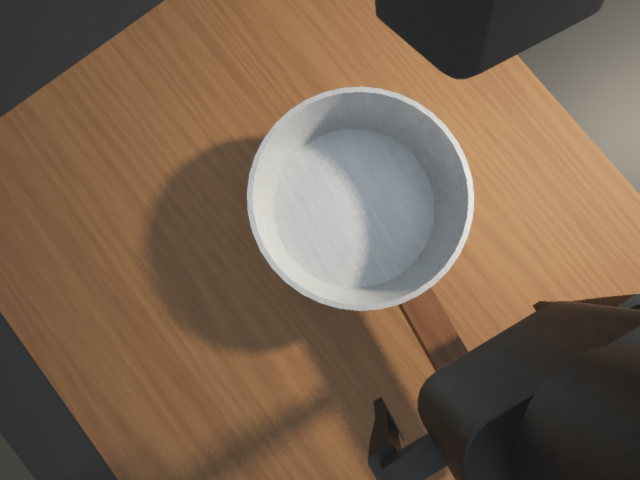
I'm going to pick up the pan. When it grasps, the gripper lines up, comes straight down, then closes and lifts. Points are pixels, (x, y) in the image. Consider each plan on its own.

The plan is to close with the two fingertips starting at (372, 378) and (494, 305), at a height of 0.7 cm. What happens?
It swings in the fingers, since they grip too far from its center of mass.

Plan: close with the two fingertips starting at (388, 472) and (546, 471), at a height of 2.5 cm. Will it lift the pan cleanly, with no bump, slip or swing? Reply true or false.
false
